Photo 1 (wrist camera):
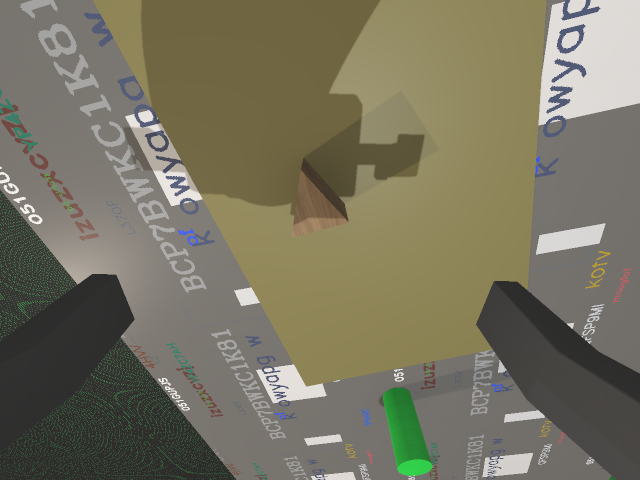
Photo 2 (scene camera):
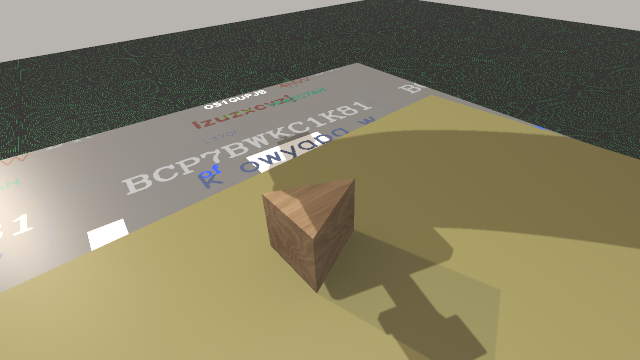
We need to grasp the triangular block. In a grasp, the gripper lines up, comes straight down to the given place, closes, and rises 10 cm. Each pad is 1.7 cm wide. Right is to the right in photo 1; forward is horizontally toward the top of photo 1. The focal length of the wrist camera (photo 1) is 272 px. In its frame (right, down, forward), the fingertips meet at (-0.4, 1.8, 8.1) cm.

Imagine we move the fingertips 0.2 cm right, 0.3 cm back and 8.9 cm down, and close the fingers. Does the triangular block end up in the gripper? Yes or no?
No
